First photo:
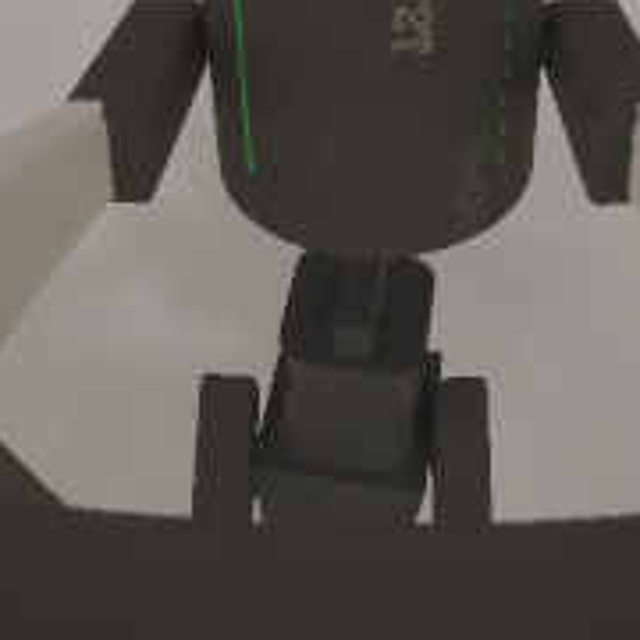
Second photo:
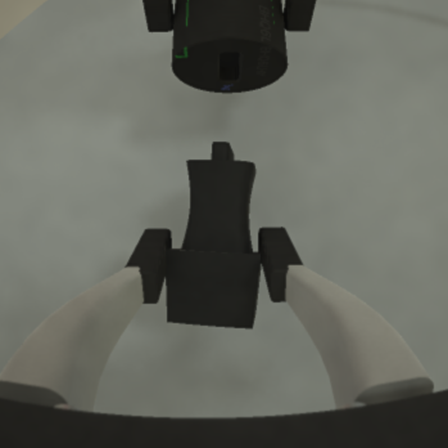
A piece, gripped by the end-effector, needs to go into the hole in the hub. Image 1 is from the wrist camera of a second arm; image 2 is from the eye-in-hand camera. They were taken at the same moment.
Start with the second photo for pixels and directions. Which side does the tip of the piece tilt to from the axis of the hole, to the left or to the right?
Right
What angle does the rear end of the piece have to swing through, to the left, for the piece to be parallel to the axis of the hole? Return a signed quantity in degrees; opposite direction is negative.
-4
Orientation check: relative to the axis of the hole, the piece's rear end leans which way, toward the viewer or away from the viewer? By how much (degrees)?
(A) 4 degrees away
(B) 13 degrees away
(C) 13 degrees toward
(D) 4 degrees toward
A
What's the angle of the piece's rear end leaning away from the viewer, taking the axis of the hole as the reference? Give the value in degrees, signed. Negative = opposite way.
4
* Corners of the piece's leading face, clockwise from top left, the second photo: (212, 141), (228, 141), (234, 154), (219, 154)
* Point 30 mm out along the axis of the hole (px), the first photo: (377, 315)
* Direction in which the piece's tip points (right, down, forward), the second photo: [0.05, -0.98, 0.18]
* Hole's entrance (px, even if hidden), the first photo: (375, 156)
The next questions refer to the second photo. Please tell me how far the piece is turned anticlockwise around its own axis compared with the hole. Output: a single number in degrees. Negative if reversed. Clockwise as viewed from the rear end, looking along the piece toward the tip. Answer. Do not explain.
7
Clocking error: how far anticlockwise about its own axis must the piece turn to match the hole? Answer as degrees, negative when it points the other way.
-7
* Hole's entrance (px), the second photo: (229, 68)
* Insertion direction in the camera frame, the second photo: [-0.02, -0.97, 0.26]
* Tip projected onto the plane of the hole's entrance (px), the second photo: (222, 75)
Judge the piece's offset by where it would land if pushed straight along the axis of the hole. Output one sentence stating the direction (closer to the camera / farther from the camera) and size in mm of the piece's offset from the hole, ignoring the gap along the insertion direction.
The piece is 5 mm farther from the camera.
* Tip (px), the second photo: (223, 148)
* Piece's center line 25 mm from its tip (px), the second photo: (220, 223)
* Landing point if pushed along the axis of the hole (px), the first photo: (358, 134)
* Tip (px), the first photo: (361, 280)
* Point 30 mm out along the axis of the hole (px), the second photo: (231, 151)
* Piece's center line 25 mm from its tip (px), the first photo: (353, 378)
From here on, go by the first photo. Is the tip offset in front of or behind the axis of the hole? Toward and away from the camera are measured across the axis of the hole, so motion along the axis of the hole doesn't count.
Behind
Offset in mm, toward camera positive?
-5 mm
